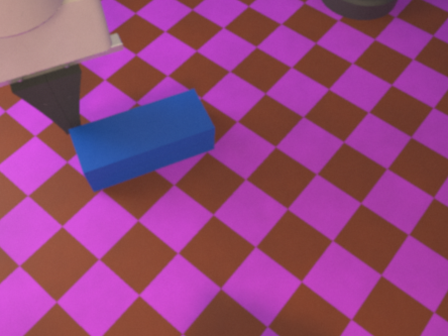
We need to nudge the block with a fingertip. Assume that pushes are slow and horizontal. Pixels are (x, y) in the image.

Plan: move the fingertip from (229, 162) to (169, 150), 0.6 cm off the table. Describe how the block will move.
It slides, and turns counterclockwise by about 10° (seen from above).
